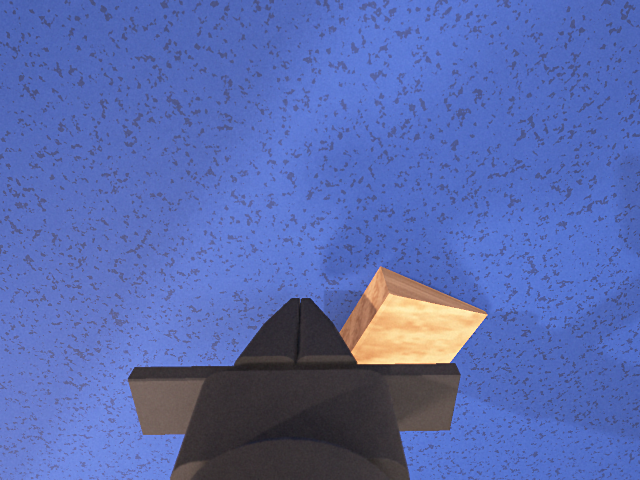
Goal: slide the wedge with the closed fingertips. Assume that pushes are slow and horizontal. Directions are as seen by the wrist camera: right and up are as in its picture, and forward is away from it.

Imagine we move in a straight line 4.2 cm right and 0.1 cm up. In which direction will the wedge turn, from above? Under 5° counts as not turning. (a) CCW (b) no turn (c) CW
c

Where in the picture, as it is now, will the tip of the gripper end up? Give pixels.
[396, 306]

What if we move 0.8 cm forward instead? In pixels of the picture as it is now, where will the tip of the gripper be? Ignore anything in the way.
[301, 305]

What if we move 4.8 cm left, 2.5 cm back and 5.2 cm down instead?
[167, 461]
